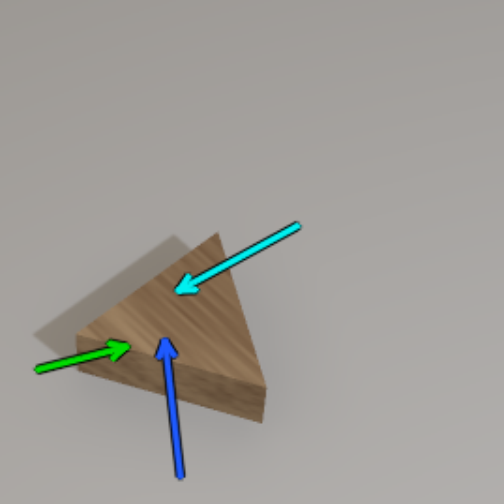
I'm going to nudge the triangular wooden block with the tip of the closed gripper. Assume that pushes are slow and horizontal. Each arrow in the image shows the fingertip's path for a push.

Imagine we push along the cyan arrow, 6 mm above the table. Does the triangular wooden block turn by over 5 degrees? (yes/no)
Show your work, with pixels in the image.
The push goes from [297, 225] to [178, 290].
In the image, it goes mostly left.
The center of mass is at [185, 334]. Projected to the push's height, it's at [185, 343].
The push's line passes above the center of mass.
Pushing left, above the center of mass, turns it counterclockwise.
Answer: yes
